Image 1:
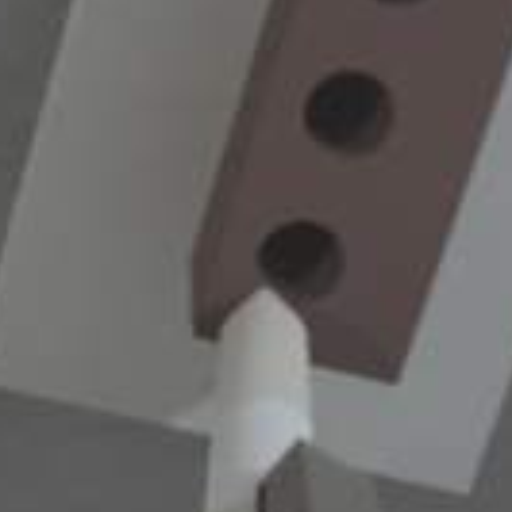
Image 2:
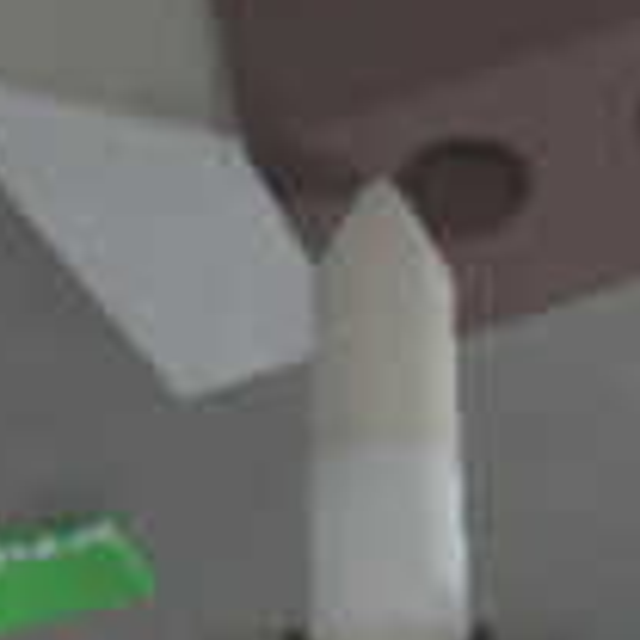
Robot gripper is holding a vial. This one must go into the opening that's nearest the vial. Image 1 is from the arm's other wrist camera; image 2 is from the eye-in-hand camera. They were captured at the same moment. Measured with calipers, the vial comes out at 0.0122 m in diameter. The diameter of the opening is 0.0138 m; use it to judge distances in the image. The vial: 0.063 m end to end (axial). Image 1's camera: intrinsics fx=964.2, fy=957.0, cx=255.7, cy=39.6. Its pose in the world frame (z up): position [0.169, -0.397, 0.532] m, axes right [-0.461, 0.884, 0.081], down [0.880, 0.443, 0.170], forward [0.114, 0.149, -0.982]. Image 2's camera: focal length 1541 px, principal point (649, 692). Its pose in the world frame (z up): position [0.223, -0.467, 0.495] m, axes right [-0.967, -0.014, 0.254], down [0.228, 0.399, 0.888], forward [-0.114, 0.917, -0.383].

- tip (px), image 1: (264, 296)
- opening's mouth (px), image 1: (300, 263)
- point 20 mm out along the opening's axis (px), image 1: (319, 322)
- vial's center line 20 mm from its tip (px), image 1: (262, 380)
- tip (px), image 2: (380, 191)
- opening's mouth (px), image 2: (459, 192)
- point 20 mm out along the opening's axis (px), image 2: (506, 366)
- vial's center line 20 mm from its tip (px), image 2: (383, 371)
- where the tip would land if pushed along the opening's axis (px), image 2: (379, 187)
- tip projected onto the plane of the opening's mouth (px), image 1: (263, 295)

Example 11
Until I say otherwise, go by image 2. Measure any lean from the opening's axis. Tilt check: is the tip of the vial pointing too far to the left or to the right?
right

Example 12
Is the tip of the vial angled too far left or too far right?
Too far right

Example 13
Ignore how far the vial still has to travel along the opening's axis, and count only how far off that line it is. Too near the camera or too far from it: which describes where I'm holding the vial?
Too near the camera.

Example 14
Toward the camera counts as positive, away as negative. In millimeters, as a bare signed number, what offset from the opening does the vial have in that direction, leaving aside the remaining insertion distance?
3

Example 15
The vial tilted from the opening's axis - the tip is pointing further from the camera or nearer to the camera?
further

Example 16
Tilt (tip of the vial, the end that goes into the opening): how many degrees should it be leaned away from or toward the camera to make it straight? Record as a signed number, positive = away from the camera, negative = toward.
-2°

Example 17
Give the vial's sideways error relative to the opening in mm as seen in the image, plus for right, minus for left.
-7 mm

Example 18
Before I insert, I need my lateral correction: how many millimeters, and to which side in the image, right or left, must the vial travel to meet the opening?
7 mm, right
